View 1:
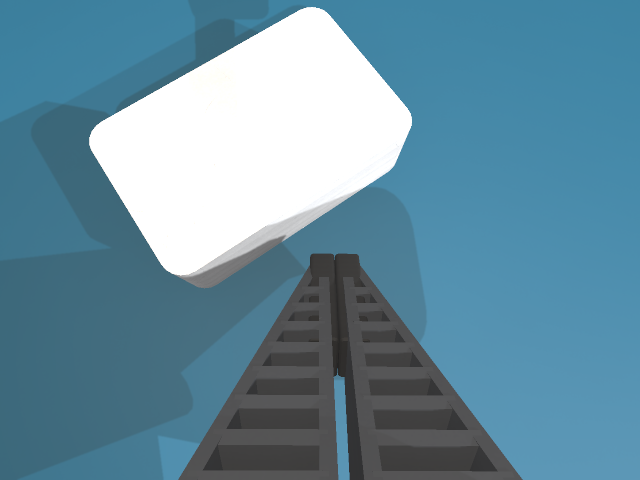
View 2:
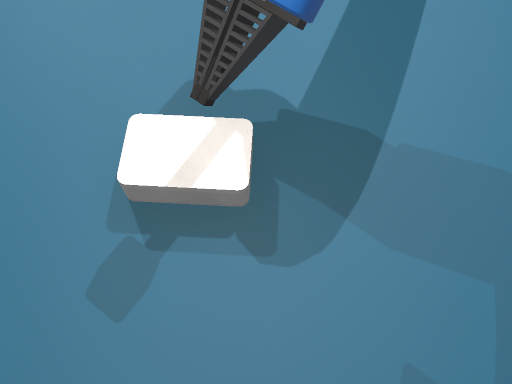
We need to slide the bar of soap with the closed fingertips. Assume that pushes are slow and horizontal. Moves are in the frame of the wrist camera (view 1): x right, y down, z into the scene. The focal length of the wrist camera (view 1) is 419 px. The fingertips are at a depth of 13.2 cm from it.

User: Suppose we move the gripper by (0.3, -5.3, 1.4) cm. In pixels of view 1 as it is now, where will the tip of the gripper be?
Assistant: (342, 115)

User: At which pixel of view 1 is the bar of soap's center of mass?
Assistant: (257, 148)

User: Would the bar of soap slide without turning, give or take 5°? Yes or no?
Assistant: No

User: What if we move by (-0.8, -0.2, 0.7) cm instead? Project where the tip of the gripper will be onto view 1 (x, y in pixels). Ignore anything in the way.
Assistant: (310, 263)

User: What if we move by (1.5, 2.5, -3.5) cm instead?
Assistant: (403, 389)

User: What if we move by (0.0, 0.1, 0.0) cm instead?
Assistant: (333, 273)

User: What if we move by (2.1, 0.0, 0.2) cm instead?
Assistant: (399, 270)
